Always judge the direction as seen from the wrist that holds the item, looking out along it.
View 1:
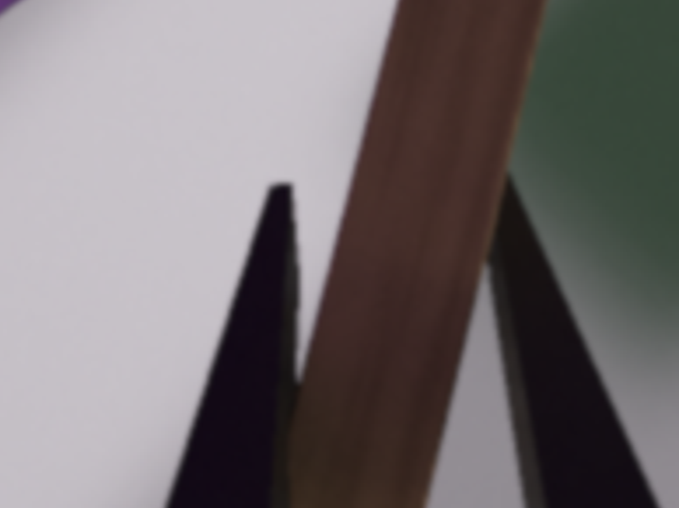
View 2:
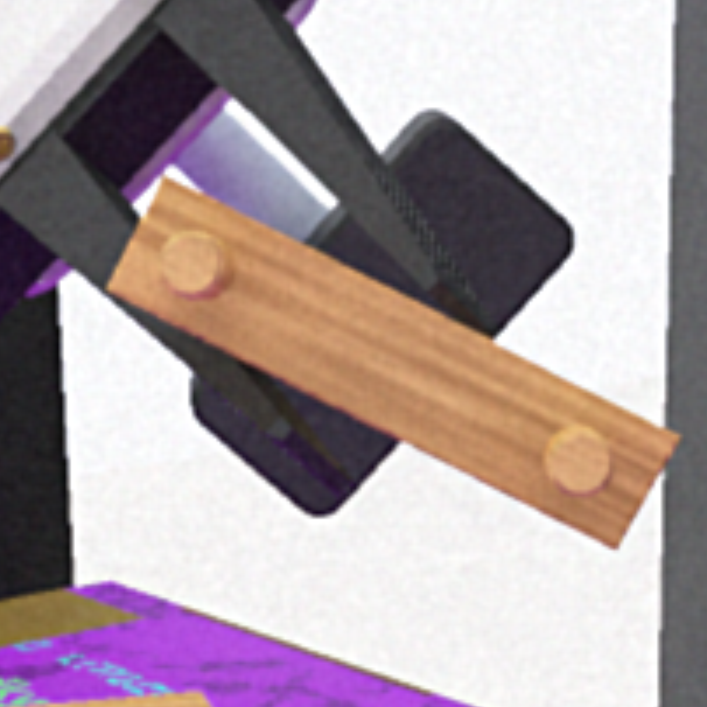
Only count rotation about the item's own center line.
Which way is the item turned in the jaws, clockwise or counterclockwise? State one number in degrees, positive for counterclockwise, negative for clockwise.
-17
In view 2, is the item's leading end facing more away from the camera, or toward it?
Toward
